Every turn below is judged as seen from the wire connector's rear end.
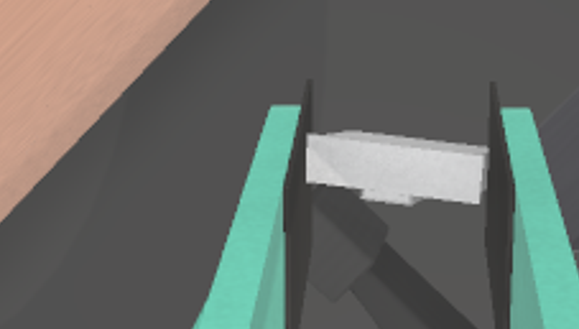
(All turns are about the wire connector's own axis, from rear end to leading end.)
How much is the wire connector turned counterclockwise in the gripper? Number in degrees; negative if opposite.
-6
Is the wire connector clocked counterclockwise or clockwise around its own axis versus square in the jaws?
Clockwise
